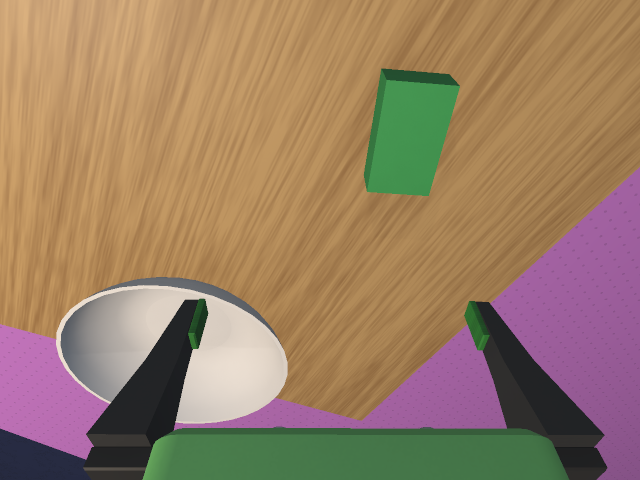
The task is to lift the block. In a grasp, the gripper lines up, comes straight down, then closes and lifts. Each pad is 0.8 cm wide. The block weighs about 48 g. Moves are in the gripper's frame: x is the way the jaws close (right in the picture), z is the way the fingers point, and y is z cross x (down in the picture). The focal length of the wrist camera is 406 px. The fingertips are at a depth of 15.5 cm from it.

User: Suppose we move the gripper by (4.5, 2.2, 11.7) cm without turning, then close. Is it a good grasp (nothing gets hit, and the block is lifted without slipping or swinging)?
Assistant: No

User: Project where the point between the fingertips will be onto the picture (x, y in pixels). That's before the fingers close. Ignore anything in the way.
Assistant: (398, 197)
